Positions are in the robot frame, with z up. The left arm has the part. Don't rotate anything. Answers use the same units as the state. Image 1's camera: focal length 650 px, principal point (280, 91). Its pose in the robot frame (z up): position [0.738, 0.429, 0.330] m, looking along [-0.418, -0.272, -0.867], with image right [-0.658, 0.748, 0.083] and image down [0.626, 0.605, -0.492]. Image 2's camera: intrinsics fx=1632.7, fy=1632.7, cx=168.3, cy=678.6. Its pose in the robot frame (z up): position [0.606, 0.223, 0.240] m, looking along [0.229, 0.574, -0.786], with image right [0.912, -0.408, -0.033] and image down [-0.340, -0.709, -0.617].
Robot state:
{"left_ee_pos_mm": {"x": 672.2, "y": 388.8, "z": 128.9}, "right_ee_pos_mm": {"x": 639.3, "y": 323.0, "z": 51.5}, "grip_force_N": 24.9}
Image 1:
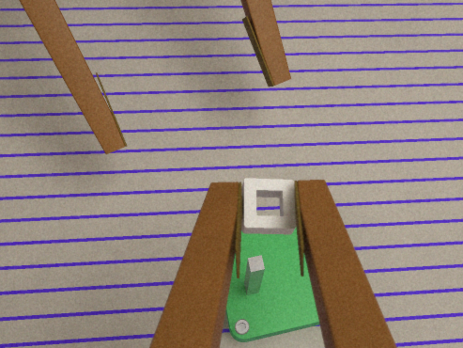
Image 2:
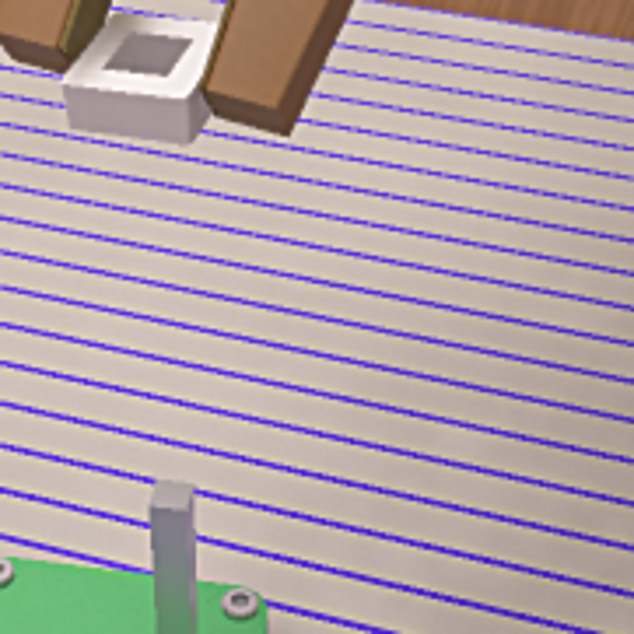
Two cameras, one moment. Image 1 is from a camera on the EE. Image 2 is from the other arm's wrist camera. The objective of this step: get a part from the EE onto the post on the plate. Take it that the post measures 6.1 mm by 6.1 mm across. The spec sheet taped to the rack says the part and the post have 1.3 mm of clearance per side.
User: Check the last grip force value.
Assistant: 24.9 N
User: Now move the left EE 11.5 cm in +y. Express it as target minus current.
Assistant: {"x": 0.0, "y": 115.0, "z": 0.0}
